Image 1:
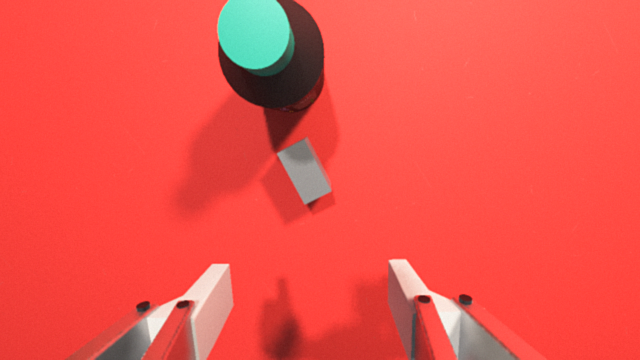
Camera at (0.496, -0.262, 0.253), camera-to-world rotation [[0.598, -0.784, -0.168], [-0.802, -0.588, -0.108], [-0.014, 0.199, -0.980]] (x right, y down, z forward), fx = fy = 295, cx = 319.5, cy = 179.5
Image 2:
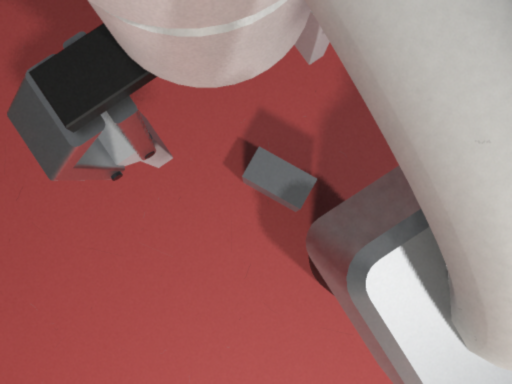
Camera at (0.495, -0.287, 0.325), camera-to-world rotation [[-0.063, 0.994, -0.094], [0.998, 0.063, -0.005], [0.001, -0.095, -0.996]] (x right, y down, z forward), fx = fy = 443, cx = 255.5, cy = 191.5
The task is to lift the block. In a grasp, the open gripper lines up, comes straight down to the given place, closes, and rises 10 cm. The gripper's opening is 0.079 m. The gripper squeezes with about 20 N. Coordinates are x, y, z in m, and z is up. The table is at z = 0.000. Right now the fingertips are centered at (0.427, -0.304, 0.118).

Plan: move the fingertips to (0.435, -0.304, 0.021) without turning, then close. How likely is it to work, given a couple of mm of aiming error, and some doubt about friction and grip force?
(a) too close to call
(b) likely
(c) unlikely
c

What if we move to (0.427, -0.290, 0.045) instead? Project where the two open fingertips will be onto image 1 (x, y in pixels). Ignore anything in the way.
(245, 221) and (351, 218)

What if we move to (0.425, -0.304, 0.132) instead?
(218, 306) and (391, 303)
